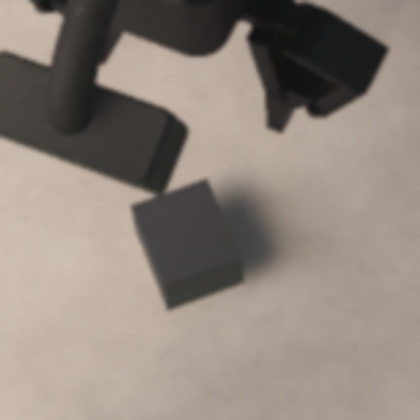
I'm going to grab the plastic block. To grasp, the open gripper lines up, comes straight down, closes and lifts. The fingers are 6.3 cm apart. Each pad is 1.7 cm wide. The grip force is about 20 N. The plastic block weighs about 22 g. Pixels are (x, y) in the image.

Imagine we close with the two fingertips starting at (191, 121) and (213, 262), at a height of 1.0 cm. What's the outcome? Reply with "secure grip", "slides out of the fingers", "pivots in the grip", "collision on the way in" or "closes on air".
collision on the way in
